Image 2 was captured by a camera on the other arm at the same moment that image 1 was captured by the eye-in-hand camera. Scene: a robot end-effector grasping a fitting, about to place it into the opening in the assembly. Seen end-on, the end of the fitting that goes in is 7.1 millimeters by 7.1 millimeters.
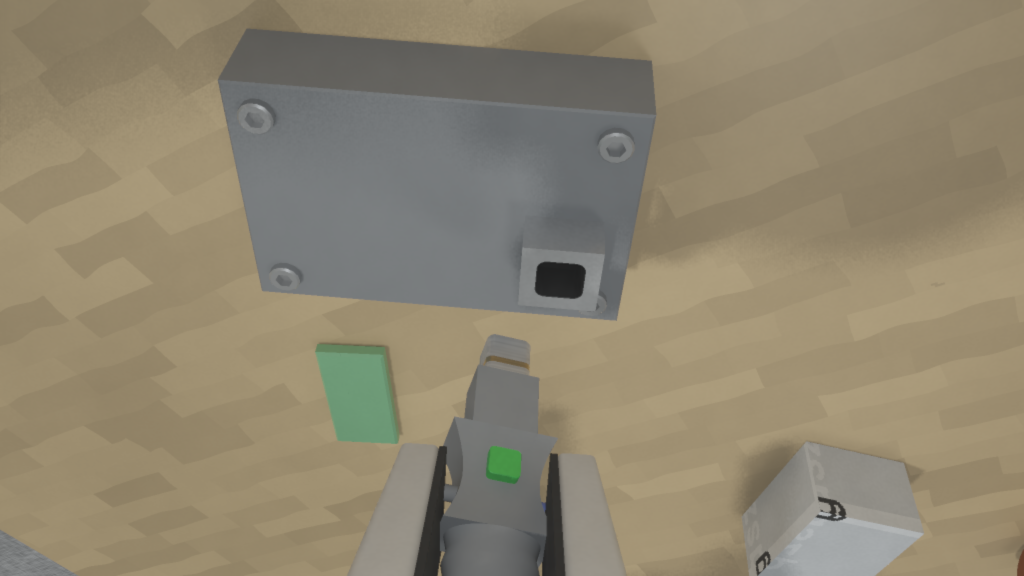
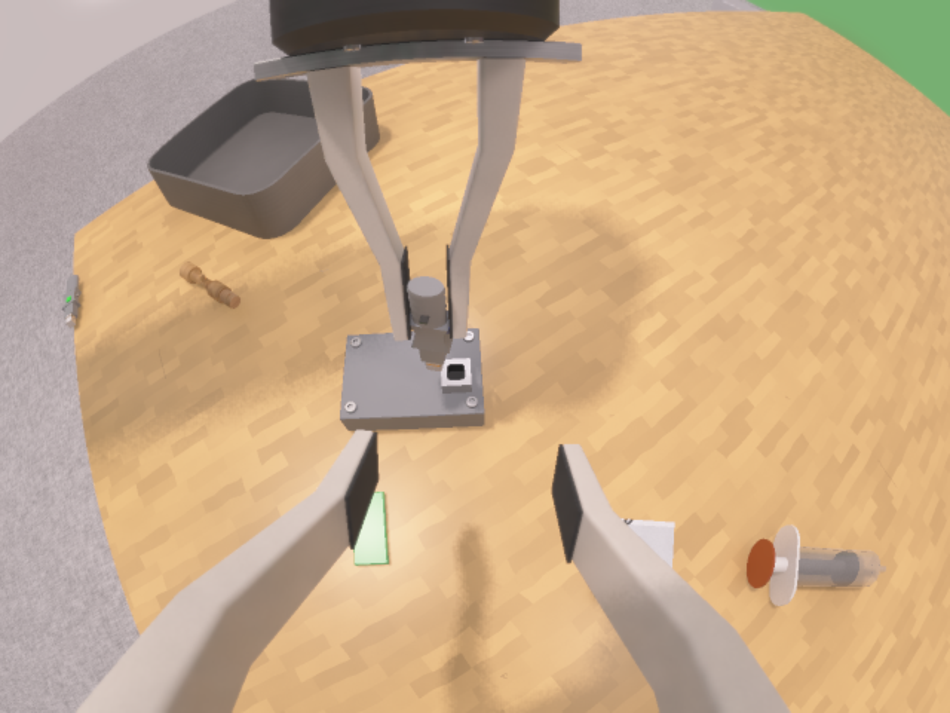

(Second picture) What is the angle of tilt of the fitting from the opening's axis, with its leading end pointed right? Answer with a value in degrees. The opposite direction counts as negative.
-1.5
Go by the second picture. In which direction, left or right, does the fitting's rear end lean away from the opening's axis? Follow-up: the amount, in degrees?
right, 1.5°
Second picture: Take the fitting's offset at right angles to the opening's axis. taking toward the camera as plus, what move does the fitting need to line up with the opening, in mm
-2 mm
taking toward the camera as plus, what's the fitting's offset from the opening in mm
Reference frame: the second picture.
+2 mm
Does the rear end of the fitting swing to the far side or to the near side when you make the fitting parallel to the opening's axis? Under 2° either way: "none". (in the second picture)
none
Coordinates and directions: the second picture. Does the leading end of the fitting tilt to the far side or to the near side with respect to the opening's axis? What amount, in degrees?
near side, 0.6°
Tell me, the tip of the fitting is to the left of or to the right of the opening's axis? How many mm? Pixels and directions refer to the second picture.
left, 8 mm
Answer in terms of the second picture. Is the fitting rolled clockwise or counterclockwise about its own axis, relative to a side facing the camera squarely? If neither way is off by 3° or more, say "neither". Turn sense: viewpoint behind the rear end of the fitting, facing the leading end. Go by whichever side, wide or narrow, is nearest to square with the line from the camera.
clockwise
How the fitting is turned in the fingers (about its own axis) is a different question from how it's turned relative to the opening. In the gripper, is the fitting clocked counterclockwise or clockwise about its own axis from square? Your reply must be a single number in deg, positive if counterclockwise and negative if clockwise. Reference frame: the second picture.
-13.0
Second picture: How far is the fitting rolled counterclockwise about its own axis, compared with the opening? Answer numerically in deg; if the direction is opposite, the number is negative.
-13.0
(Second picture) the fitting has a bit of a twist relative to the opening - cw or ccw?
cw
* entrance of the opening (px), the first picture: [560, 280]
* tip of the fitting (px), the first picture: [504, 351]
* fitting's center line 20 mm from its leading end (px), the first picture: [498, 454]
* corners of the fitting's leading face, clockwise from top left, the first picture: [489, 331], [532, 341], [519, 369], [478, 360]
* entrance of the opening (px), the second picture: [455, 371]
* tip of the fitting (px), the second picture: [435, 363]
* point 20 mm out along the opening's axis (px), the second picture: [453, 350]
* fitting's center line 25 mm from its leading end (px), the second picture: [431, 331]
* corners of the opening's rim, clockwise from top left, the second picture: [446, 364], [464, 363], [465, 379], [447, 380]
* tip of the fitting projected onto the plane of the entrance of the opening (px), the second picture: [438, 378]
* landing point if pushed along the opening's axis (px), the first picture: [511, 289]
